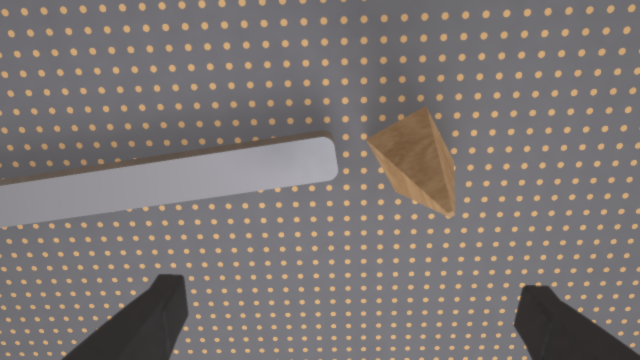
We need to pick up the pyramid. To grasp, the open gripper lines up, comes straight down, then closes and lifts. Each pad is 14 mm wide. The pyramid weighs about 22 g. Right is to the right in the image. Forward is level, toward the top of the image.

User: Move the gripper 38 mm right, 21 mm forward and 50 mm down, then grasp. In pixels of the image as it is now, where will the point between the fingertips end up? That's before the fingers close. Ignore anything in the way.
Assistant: (435, 185)

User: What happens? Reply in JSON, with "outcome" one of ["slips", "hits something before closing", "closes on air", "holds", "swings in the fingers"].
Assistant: {"outcome": "holds"}

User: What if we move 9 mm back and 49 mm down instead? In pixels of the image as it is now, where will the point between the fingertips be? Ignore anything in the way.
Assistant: (345, 248)

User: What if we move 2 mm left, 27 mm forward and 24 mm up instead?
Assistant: (350, 271)

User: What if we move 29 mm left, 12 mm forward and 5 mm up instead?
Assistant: (258, 277)

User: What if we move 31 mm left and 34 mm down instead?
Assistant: (270, 246)
